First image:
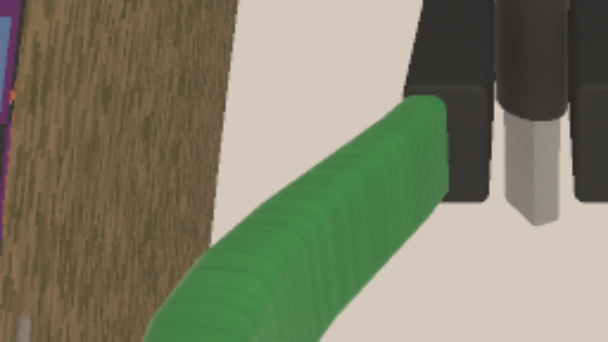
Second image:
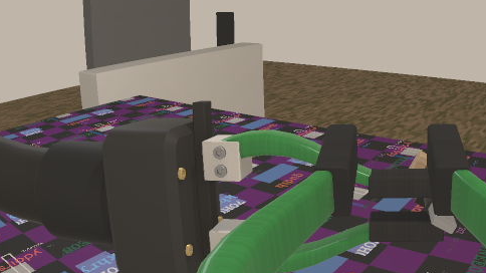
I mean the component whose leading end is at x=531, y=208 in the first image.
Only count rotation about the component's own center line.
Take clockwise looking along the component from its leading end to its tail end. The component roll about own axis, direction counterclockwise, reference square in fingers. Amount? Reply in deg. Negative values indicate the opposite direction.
-29.6
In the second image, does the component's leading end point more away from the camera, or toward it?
Toward
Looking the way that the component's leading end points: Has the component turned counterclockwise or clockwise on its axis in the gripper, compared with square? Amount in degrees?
Counterclockwise, 29.6°
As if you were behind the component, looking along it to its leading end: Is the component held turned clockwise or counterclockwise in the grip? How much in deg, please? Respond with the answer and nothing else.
Counterclockwise, 29.6°
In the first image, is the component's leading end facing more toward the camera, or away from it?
Away
